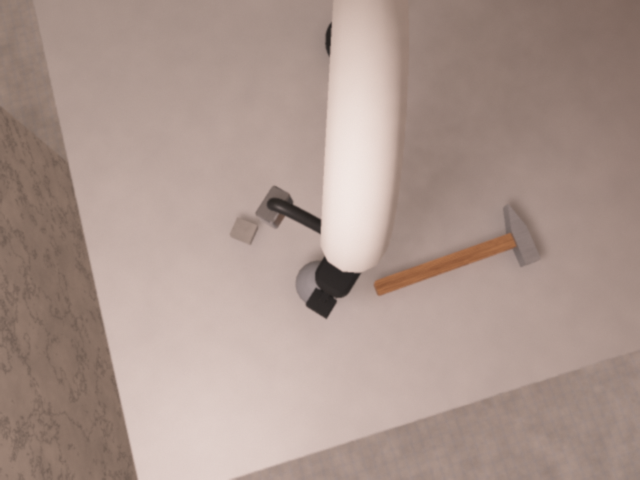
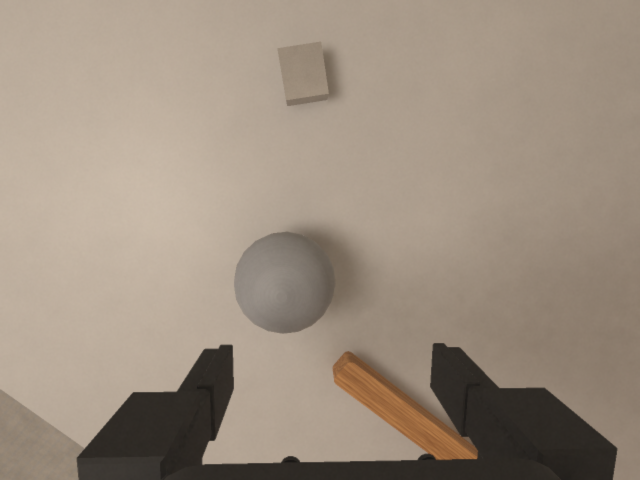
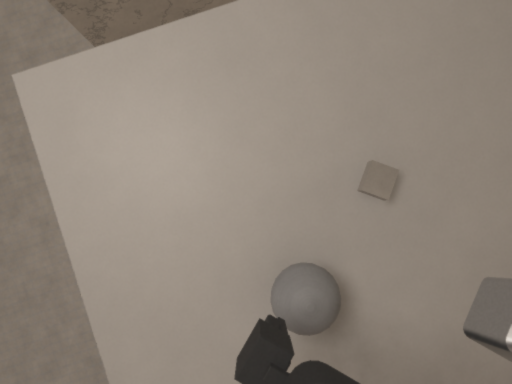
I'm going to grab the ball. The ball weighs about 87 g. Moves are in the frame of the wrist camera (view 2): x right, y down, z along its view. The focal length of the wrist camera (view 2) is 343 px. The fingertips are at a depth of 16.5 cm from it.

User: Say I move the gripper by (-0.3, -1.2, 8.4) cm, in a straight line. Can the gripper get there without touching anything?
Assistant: No
